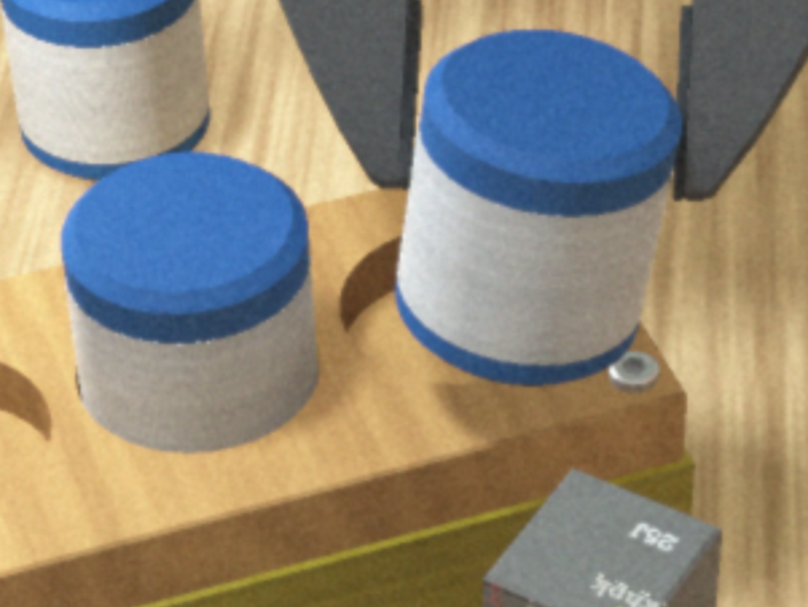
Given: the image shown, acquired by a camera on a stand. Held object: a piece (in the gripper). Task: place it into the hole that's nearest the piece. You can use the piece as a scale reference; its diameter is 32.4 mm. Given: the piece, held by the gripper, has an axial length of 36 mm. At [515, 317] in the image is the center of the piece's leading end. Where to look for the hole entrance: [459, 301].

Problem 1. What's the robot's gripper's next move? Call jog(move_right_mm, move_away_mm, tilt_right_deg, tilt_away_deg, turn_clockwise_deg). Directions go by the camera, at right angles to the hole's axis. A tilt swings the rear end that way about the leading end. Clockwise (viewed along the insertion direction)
jog(-7.6, 15.6, -8, -3, 0)
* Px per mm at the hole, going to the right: 7.2
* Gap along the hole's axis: 10.9 mm
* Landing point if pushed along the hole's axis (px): [514, 377]
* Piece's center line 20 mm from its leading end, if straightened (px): [515, 199]
